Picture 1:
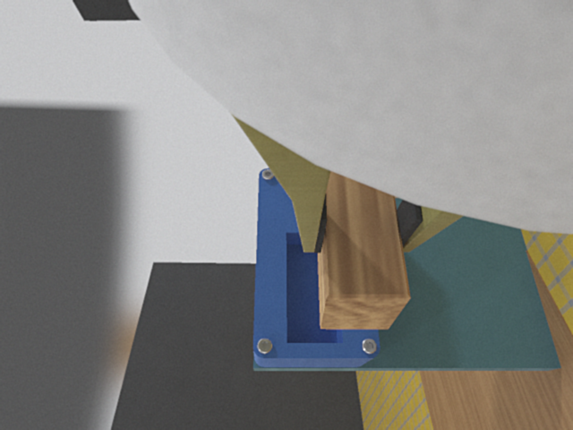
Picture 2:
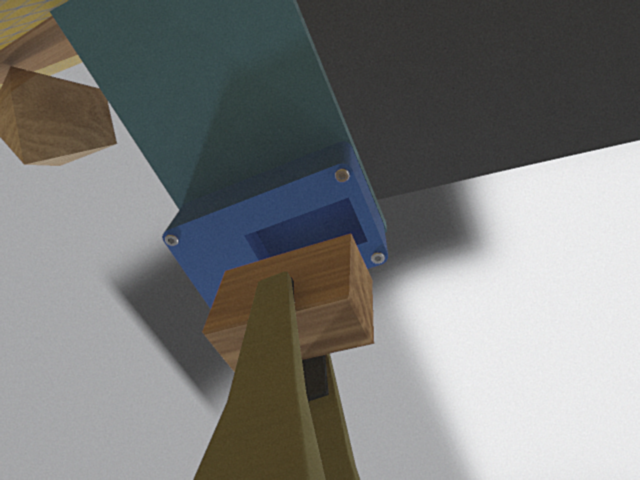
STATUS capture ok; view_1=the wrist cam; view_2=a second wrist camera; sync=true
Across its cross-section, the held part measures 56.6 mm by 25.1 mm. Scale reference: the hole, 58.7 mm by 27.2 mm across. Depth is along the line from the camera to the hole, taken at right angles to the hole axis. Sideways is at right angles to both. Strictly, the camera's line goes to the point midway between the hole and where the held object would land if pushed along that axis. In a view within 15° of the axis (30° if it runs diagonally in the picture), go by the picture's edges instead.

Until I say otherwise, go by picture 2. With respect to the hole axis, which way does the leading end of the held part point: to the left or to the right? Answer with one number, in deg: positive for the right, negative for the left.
1
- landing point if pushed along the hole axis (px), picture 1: (331, 293)
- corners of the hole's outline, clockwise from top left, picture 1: (286, 232), (335, 233), (343, 343), (286, 343)
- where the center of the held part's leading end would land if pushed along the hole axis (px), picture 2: (306, 220)
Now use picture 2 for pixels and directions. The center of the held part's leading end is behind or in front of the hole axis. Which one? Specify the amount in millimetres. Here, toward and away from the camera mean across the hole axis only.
11 mm in front
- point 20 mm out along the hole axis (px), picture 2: (302, 259)
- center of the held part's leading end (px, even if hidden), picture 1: (348, 260)
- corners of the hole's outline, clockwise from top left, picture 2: (244, 235), (348, 197), (367, 241), (267, 275)
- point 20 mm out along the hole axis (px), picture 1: (317, 271)
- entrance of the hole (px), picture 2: (305, 238)
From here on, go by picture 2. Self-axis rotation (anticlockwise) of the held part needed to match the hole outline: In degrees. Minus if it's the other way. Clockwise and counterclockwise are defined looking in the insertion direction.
1
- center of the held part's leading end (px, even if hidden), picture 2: (298, 274)
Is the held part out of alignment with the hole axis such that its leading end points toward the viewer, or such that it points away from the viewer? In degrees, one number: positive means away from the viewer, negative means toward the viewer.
-5
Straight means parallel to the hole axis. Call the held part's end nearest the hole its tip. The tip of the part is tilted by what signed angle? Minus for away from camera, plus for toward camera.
+5°
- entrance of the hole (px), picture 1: (312, 284)
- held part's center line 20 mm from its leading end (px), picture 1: (354, 237)
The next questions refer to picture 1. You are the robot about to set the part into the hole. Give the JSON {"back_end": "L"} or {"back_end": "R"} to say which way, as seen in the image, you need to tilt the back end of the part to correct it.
{"back_end": "R"}
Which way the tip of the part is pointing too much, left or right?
It points too much to the right.
